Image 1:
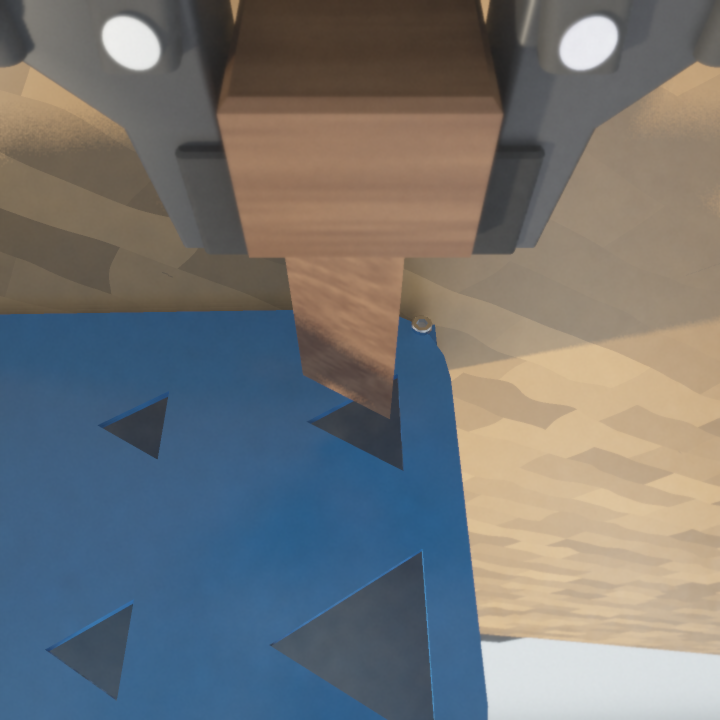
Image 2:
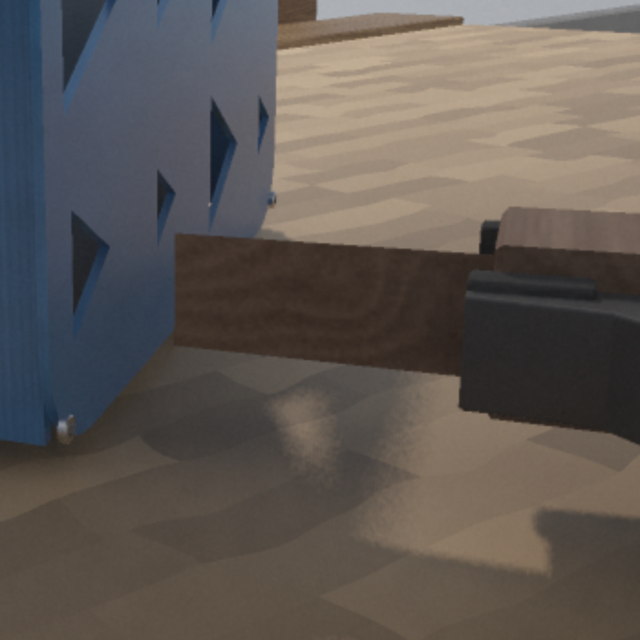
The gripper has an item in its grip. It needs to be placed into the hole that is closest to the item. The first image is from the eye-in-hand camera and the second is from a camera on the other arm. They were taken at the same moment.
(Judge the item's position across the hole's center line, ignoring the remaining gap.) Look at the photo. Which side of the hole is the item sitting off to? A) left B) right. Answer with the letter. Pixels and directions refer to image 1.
A

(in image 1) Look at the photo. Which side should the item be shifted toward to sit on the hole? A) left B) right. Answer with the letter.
B

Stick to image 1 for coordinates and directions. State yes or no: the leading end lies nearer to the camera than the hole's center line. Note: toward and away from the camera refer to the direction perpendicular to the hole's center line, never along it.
No

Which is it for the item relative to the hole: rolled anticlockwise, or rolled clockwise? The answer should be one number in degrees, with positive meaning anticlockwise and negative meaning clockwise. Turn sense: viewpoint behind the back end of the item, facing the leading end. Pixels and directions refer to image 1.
-1
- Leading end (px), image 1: (360, 375)
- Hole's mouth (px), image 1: (369, 420)
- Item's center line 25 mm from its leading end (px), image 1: (360, 293)
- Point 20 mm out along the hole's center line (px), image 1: (370, 371)
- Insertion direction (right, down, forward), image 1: [0.00, 0.53, 0.85]
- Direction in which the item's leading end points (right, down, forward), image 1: [0.00, 0.53, 0.85]
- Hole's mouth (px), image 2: (85, 266)
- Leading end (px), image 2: (183, 281)
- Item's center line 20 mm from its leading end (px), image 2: (308, 291)
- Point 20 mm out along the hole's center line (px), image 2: (203, 276)
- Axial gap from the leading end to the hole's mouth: 16 mm
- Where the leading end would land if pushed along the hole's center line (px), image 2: (89, 273)
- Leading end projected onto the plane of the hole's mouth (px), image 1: (360, 413)
